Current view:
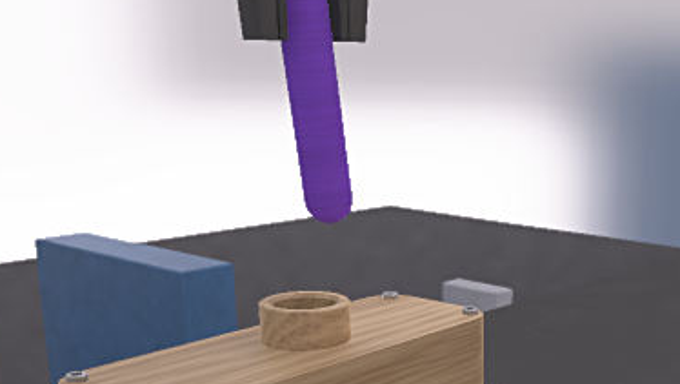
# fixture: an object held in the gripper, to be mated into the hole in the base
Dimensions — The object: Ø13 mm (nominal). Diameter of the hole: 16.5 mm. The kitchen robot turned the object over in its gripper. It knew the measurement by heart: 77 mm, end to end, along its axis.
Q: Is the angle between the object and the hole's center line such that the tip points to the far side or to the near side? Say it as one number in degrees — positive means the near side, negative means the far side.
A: -2
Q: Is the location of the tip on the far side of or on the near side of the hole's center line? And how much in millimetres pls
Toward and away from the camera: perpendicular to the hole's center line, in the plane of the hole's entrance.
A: Far side, 14 mm
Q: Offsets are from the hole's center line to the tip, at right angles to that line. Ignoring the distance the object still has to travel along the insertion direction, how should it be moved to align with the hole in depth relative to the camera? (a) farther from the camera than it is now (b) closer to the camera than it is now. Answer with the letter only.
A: b
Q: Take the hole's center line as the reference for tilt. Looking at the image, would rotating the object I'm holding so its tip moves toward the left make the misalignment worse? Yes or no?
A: No
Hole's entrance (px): (304, 300)
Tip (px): (331, 222)
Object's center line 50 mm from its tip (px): (305, 30)
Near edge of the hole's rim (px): (304, 308)
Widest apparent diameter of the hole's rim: 65 px
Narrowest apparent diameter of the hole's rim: 15 px
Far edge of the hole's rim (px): (304, 293)
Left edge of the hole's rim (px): (272, 301)
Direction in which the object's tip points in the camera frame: [0.06, 0.94, 0.33]
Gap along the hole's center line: 18 mm
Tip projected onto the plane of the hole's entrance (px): (334, 288)
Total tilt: 6 deg
